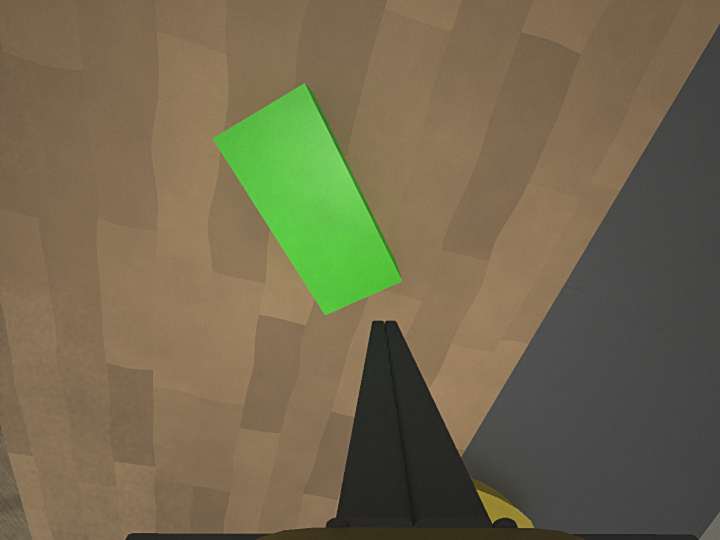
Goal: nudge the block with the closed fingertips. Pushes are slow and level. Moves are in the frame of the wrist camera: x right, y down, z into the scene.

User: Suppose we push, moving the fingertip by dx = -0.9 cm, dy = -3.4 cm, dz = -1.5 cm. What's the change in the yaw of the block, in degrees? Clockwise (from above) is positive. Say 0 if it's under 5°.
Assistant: -6

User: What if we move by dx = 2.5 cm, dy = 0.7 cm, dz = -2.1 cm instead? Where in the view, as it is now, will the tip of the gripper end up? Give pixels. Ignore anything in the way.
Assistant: (444, 352)

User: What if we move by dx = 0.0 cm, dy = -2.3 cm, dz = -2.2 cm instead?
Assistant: (387, 286)
